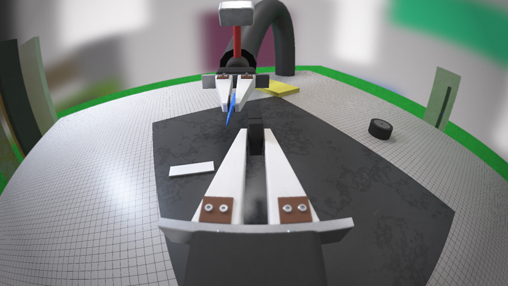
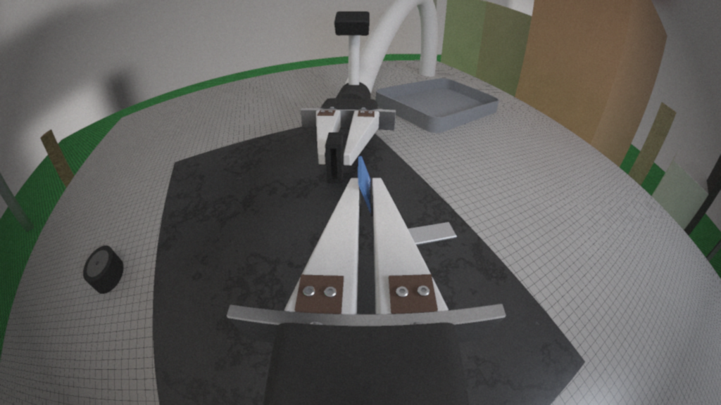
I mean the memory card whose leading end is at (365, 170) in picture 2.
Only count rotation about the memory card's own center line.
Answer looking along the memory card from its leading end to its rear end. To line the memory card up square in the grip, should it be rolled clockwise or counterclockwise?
Counterclockwise
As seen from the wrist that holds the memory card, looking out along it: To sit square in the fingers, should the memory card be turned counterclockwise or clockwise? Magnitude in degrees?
Clockwise, 18°
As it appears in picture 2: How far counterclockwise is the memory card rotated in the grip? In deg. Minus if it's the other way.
18
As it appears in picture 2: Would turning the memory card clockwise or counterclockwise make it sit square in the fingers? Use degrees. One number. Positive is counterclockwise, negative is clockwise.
-18
